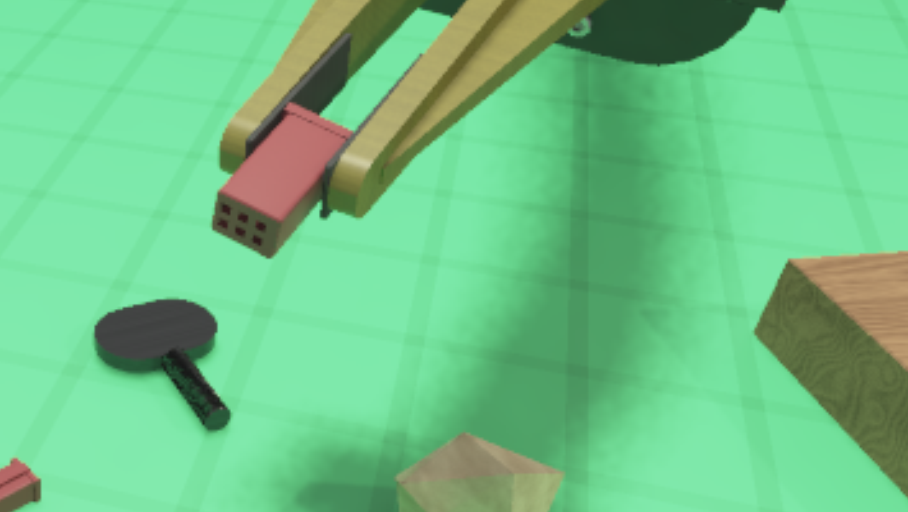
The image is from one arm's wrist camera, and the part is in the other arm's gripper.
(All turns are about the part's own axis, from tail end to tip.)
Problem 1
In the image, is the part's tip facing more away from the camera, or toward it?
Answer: Toward
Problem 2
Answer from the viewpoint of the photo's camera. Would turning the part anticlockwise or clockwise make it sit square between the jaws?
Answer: Anticlockwise
